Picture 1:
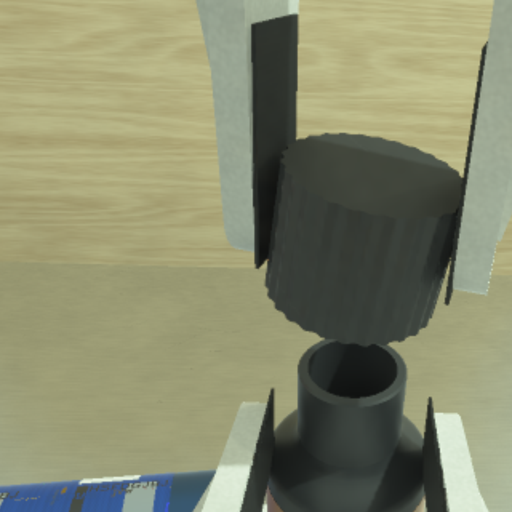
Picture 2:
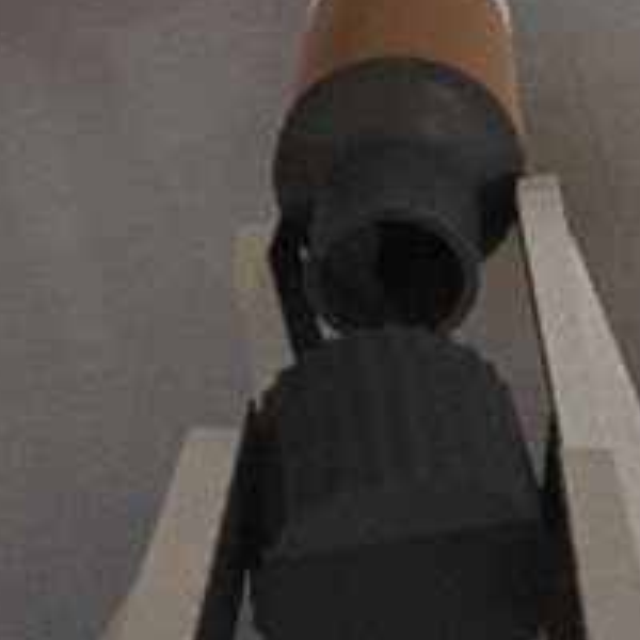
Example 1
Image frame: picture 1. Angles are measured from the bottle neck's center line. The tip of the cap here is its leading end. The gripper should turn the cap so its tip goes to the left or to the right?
So the tip goes to the right.
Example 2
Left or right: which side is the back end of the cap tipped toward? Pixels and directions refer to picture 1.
Right
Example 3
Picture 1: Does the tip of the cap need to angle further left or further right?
Further right
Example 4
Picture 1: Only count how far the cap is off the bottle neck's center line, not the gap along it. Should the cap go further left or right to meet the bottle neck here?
right
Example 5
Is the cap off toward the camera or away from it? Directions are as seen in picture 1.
toward
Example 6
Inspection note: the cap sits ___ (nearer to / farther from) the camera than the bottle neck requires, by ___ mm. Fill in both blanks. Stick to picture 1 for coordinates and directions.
Nearer to, 4.9 mm
